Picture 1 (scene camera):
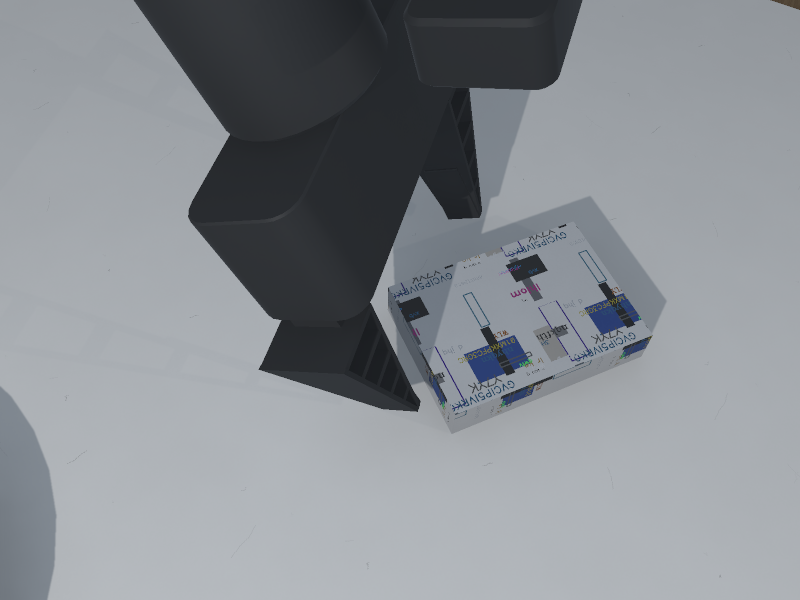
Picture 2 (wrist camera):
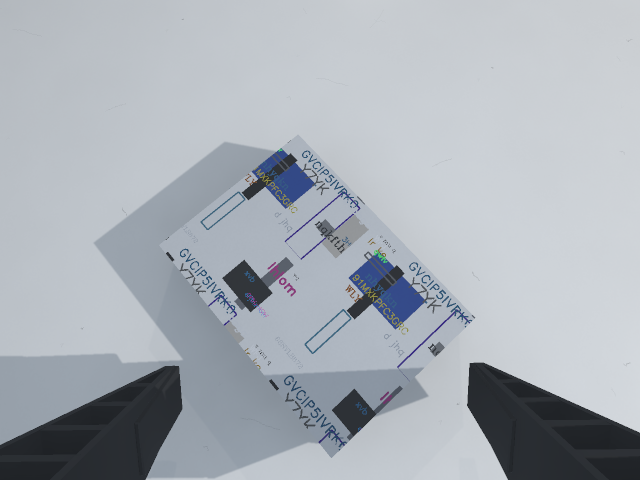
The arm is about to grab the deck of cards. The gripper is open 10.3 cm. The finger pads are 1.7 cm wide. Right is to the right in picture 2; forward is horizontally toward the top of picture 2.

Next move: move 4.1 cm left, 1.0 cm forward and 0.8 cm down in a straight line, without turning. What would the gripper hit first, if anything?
The deck of cards
